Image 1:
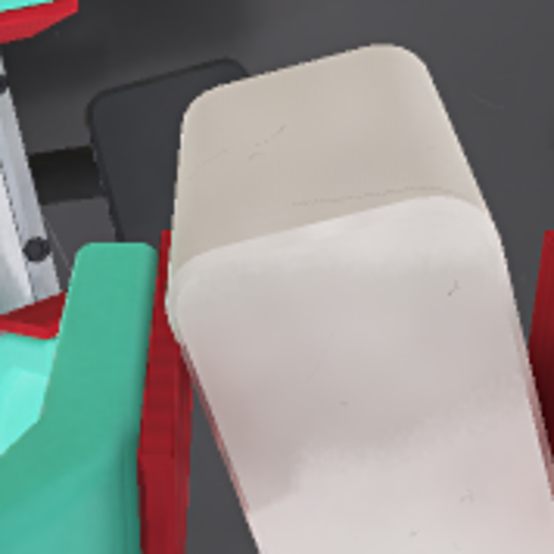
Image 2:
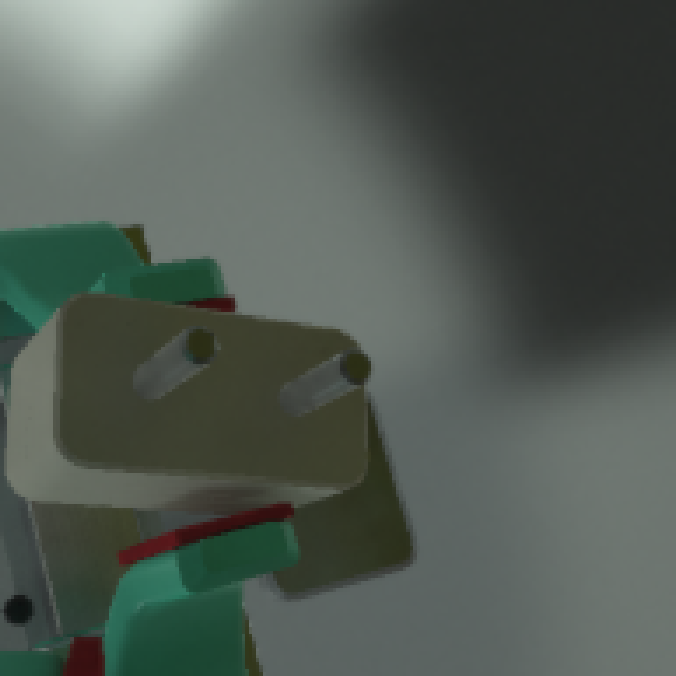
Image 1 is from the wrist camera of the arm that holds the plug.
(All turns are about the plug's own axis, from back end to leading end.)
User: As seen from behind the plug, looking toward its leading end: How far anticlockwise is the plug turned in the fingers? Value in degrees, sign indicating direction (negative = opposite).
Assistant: 16.6
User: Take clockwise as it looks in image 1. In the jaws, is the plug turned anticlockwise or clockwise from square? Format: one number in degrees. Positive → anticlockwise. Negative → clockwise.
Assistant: 16.6
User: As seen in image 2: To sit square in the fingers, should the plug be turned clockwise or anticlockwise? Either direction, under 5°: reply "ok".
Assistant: Anticlockwise
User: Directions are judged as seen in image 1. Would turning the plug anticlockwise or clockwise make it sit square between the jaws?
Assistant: Clockwise
